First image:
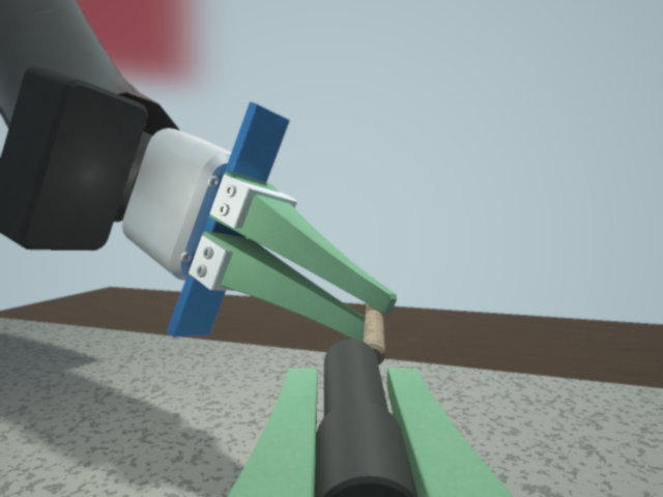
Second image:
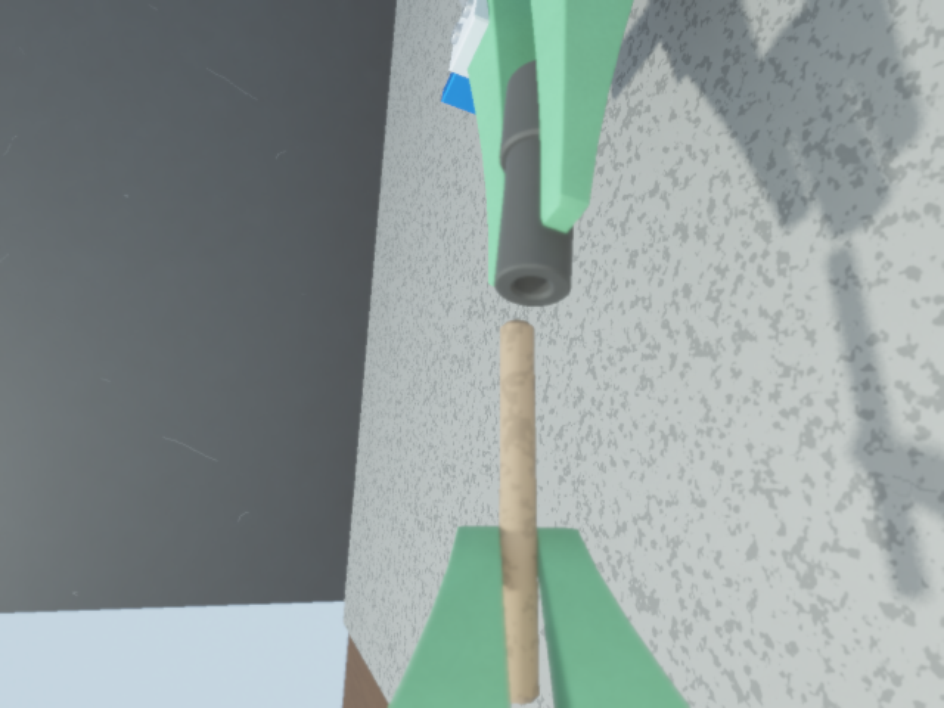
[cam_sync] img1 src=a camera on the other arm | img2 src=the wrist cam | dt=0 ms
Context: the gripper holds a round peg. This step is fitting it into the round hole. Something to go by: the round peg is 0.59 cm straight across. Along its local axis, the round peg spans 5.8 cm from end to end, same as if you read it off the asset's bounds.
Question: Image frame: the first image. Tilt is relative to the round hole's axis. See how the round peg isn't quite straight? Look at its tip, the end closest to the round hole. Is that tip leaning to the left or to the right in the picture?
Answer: Left

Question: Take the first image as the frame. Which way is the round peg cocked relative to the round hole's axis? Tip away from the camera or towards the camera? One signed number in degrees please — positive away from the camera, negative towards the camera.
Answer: -9

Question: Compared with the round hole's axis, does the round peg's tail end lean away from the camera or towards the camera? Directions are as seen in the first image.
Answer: away

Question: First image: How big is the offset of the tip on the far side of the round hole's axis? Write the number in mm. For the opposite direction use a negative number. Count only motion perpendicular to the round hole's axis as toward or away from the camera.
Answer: 1.4

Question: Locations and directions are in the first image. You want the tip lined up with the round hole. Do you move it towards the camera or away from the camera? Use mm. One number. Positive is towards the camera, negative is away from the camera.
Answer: 1.4

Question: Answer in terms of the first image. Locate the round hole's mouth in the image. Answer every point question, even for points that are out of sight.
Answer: (350, 362)

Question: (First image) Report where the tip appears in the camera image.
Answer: (373, 356)

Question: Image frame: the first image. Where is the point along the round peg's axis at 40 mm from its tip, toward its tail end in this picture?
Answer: (374, 313)

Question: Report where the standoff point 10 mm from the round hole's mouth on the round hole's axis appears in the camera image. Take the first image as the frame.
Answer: (348, 343)

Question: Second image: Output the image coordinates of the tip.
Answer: (517, 323)

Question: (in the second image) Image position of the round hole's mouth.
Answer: (532, 288)

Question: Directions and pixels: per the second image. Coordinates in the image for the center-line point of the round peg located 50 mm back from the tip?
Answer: (518, 638)

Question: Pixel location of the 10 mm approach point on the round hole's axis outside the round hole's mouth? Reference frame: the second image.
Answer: (528, 340)

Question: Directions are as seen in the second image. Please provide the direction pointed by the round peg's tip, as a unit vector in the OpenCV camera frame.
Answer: [0.02, -0.95, 0.32]

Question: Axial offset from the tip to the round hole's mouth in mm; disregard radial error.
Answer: 3.8 mm

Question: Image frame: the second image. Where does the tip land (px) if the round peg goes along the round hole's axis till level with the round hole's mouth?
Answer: (518, 304)

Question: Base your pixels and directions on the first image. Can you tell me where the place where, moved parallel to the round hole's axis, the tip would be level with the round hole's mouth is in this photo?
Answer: (375, 364)

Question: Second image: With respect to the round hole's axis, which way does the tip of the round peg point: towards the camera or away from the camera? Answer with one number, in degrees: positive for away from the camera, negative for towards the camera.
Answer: -9

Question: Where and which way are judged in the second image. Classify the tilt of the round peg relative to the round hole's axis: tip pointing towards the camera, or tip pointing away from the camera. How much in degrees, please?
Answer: towards, 9 degrees

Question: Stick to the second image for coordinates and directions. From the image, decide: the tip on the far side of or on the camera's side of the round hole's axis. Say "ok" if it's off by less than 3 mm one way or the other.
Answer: far side

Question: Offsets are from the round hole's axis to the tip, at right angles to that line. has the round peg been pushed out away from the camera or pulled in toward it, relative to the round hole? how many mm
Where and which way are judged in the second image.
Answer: pushed out away from the camera, 5.7 mm
